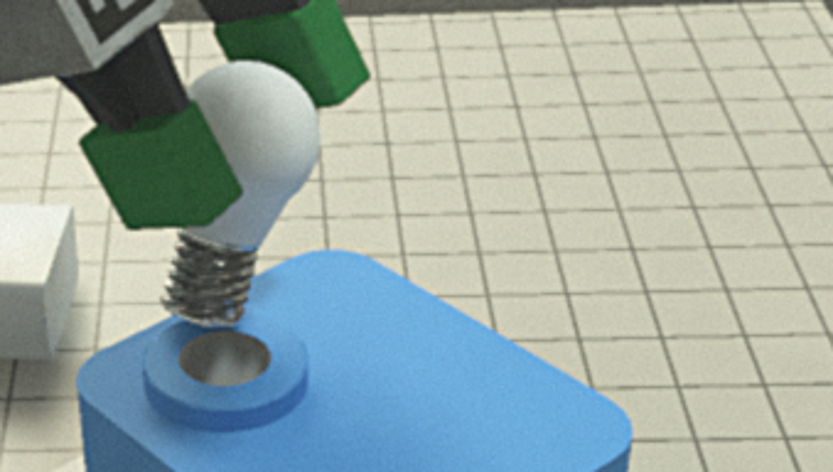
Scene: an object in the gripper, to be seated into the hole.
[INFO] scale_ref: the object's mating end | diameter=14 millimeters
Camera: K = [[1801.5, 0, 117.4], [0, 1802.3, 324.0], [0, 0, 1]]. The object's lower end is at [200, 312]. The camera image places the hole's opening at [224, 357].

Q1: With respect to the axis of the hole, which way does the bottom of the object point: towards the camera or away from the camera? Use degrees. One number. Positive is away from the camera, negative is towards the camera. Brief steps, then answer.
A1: If it were straight, the object would be seen about 55° from end-on
It's seen about 72° from end-on
Its tail end leans 72 - 55 = 17° away from the camera, so its bottom points towards the camera
Answer: -17
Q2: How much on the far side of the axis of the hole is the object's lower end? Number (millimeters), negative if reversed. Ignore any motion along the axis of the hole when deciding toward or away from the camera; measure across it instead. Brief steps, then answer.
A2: Bottom at [200, 312], hole at [224, 357]
Gap along the axis ≈ 2.6 mm
Pushed straight in, it lands at [201, 325]
Its miss has a component of 33.1 px away from the camera
Scale that way ≈ 3.67 px/mm
Offset = 33.1 / 3.67 = 9.0 mm
Answer: 9.0
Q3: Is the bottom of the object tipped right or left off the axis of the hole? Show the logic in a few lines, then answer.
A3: Bottom at [200, 312]
30 mm back along its center line: [244, 133]
If it were straight, that would be at [193, 149]
The difference has a component of 52.7 px right
At about 6.55 px/mm, that's 52.7 / 6.55 = 8.0 mm
Its tail end leans asin(8.0 / 30) = 15° that way, so its bottom points left
Answer: left
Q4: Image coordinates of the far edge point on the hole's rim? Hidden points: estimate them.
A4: [223, 330]
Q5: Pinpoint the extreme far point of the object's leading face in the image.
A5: [197, 299]
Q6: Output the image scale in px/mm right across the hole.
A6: 6.4
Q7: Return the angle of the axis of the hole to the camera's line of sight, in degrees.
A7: 54
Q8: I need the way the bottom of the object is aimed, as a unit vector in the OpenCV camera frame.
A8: [-0.21, 0.92, 0.32]
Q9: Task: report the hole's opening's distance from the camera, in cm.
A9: 28.4 cm
